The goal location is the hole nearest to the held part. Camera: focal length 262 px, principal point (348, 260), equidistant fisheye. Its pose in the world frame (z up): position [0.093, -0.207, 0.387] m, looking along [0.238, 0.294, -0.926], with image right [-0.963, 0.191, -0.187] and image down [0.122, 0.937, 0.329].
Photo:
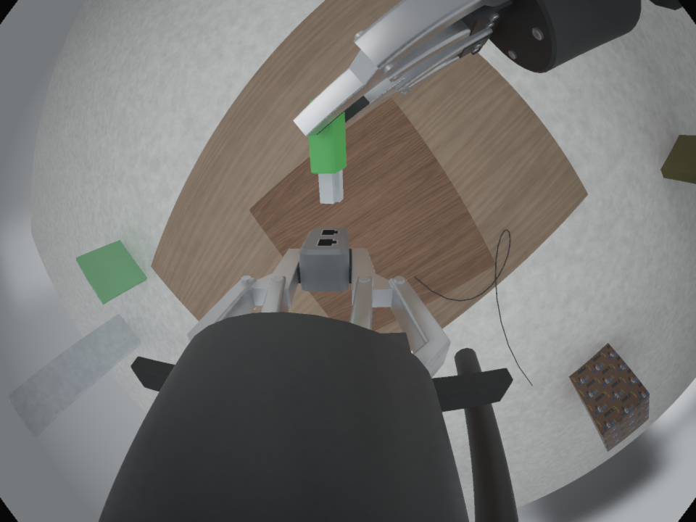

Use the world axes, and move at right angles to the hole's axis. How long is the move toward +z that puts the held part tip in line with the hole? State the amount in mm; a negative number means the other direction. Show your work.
Move to the right ≈ -3.2 mm, along [-0.95, 0.19, -0.26]
Move further from the camera ≈ -0.2 mm, along [0.25, -0.07, -0.96]
z: -3.2 × -0.26 + -0.2 × -0.96 = 1.0 mm
Final answer: 1.0
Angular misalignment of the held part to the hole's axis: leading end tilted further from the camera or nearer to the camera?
further
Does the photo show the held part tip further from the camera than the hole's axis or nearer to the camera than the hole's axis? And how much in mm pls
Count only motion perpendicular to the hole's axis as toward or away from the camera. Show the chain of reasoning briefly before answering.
Leading end at (331, 200), hole at (325, 242)
Gap along the axis ≈ 21.3 mm
Pushed straight in, it lands at (331, 242)
Its miss has a component of 0.1 px further from the camera
Scale that way ≈ 0.56 px/mm
Offset = 0.1 / 0.56 = 0.2 mm
Final answer: 0.2 mm further
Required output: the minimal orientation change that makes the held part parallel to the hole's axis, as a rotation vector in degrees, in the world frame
[10, -2, 0]
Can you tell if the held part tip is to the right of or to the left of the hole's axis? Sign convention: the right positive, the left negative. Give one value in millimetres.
3.2
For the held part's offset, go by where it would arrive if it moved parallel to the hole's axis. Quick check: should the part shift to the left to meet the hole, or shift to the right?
It should shift to the left.
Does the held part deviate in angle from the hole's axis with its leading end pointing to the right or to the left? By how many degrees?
2° right
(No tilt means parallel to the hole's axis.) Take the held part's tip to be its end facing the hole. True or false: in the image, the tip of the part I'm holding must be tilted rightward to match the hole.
False
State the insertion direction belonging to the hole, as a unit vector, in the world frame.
[0.20, 0.98, -0.02]
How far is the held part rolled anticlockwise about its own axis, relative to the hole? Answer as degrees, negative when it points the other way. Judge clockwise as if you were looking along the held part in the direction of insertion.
-17
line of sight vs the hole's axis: 73°
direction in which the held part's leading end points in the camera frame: [0.03, 0.86, 0.51]
